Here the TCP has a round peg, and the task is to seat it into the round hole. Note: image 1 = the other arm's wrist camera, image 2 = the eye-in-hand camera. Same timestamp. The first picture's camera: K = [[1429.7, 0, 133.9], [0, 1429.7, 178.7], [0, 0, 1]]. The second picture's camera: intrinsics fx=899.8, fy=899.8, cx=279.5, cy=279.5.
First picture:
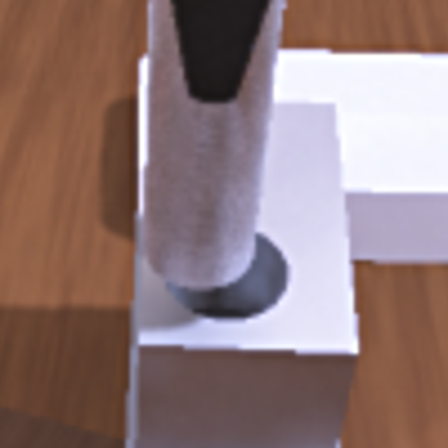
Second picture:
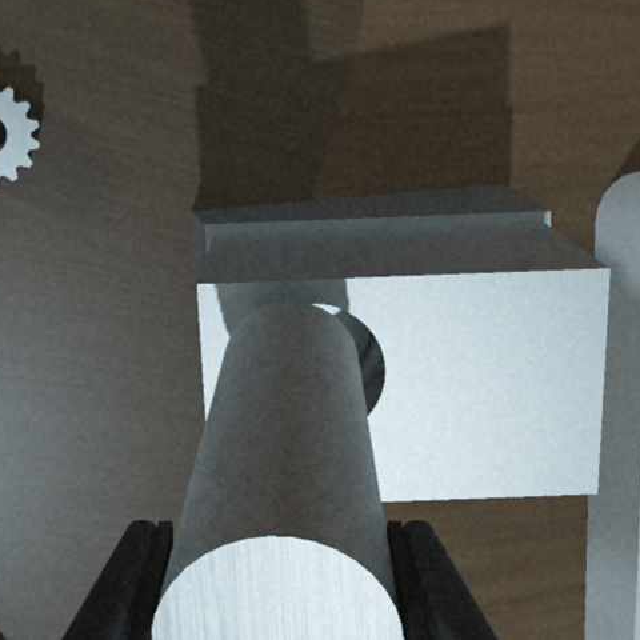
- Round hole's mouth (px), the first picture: (226, 270)
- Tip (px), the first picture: (198, 244)
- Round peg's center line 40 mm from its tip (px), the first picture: (207, 121)
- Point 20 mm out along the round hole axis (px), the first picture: (231, 213)
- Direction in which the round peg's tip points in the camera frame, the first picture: [-0.01, 0.67, 0.74]
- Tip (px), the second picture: (290, 365)
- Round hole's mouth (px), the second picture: (313, 373)
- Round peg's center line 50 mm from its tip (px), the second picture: (284, 495)
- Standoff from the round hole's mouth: 14.2 mm
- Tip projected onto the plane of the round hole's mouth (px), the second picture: (290, 341)
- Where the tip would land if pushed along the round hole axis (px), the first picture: (195, 284)
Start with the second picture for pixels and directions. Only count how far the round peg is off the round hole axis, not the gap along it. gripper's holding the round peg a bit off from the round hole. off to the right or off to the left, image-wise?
to the left
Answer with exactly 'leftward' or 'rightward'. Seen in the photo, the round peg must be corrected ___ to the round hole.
rightward
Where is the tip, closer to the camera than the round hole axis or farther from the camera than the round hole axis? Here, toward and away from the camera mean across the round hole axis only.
Closer
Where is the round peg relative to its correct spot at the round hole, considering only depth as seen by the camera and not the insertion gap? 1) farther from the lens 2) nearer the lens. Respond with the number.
2
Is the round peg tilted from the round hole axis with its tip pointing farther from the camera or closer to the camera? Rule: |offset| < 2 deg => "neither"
neither
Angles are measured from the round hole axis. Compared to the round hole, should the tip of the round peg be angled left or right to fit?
Left.
